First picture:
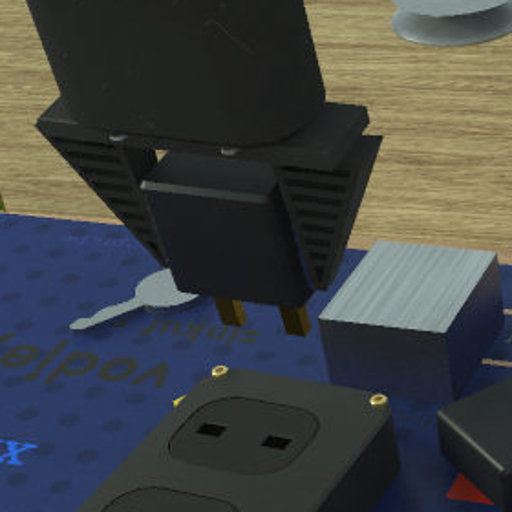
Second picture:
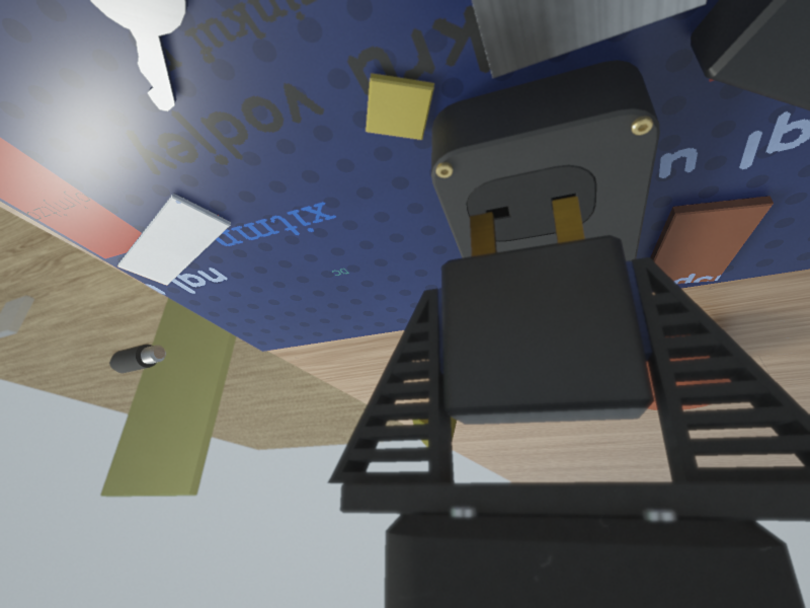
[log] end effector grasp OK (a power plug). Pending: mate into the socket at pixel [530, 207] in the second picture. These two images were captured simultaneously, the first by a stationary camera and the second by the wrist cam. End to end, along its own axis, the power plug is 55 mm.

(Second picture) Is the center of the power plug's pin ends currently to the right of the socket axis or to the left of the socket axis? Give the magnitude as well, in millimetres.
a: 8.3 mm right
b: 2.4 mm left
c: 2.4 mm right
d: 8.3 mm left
b
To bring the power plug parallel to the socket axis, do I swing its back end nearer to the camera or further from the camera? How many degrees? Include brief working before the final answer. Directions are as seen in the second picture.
If it were straight, the power plug would be seen about 50° from end-on
It's seen about 56° from end-on
Its back end leans 56 - 50 = 6° further from the camera, so its tip points nearer to the camera
So: nearer, 6°
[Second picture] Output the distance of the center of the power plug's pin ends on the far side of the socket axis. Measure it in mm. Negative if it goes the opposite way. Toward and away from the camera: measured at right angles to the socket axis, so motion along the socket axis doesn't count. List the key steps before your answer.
The second picture: tip at [522, 209], socket at [530, 207]
The first picture: tip at [267, 327], socket at [243, 435]
Let g be the gap along the axis, d the offset away from the second picture's camera, and s the offset to the right in the second picture
s ≈ -2.4 mm
In the second picture it looks 0.0 mm out along the axis: 0.76 g + 0.65 d + 0.01 s = 0.0
In the first picture it looks 29.3 mm out along the axis: 0.82 g - 0.44 d - 0.36 s = 29.3
Solving: g = 21.3 mm, d = -24.9 mm
So: -24.9
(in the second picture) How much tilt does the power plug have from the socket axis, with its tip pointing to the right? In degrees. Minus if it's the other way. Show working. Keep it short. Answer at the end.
Tip at [522, 209]
50 mm back along its center line: [542, 393]
If it were straight, that would be at [543, 386]
The difference has a component of 2.2 px to the left
At about 4.67 px/mm, that's 2.2 / 4.67 = 0.5 mm
Its back end leans asin(0.5 / 50) = 1° that way, so its tip points to the right
So: 1
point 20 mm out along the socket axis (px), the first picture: [230, 379]
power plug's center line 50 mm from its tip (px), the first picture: [222, 188]
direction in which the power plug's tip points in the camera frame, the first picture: [0.13, 0.72, 0.68]
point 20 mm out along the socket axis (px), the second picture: [536, 255]
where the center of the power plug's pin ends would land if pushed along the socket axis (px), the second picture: [515, 154]
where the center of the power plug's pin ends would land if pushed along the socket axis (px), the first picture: [280, 386]
